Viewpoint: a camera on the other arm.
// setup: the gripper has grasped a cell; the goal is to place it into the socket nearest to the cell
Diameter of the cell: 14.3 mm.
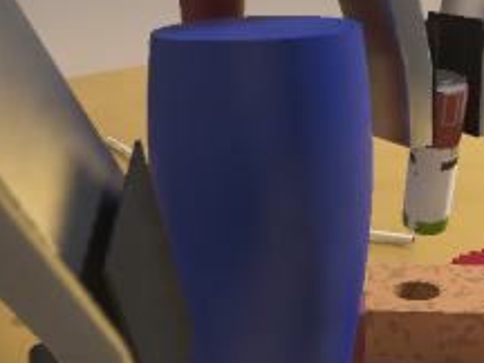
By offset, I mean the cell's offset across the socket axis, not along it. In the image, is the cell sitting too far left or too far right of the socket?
Right

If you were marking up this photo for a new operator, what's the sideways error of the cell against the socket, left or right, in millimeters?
Right, 2.0 mm

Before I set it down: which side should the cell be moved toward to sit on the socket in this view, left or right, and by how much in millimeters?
Left, 2.0 millimeters

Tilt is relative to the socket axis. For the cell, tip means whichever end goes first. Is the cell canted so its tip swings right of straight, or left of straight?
Left

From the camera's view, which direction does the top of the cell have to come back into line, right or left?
Left

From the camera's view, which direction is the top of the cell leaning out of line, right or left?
Right

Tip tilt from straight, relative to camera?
19° away from the camera.
